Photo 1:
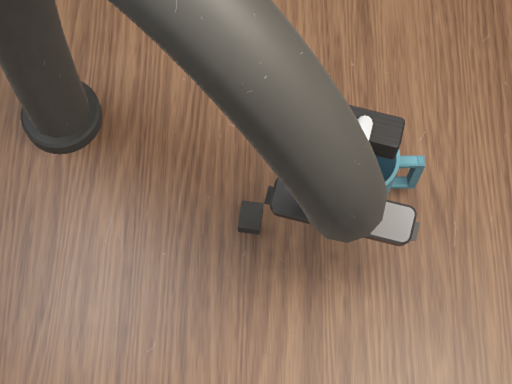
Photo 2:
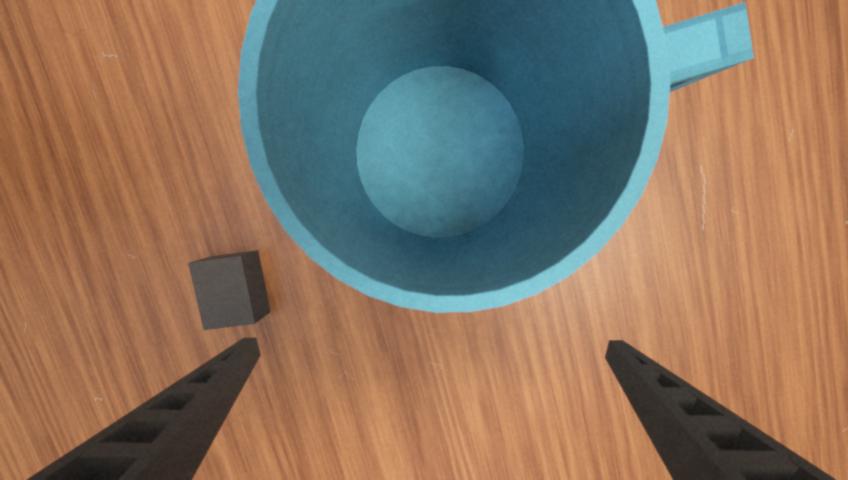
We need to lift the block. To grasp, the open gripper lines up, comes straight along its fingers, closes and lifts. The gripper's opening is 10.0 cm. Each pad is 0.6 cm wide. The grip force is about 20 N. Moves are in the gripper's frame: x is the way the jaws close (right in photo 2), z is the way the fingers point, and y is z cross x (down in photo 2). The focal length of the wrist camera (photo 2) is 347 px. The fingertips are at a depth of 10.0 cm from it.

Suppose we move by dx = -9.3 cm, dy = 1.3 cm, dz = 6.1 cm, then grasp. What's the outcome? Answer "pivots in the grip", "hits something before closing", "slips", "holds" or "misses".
holds

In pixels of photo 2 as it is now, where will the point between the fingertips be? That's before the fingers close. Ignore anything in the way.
(232, 280)
